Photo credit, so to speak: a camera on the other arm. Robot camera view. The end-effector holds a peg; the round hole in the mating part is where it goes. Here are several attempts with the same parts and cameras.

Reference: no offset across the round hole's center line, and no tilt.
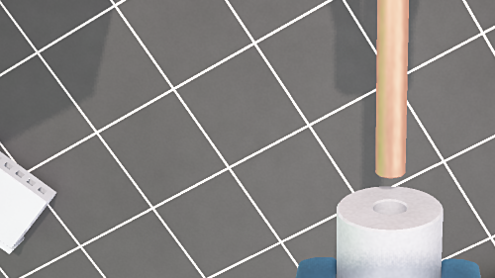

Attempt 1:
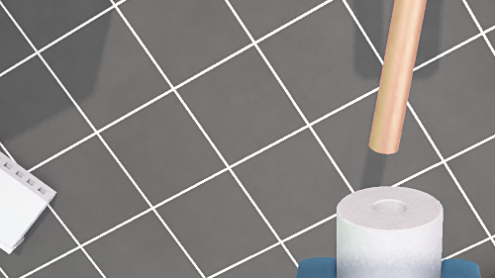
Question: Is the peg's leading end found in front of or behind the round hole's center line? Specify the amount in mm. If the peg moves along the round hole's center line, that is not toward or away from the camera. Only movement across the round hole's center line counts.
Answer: behind, 1.2 mm
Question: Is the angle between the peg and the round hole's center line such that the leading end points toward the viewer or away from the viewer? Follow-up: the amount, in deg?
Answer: away, 1 degree
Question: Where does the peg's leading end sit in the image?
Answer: (383, 148)

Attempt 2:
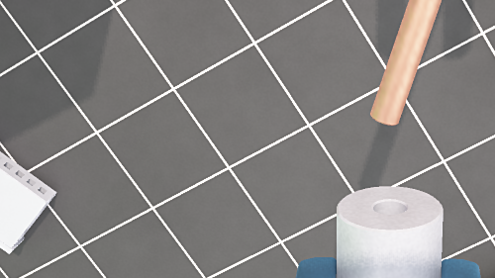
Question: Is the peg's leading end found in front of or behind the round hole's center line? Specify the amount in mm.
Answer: behind, 3.5 mm
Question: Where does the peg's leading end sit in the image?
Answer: (383, 119)

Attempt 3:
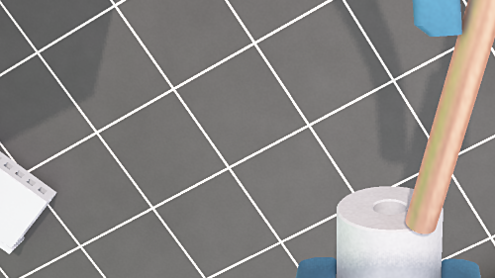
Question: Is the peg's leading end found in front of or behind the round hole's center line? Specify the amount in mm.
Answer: in front, 9.5 mm
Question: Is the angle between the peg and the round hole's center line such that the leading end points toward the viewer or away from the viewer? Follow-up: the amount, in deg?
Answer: away, 12 degrees
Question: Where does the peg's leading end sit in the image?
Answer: (420, 224)
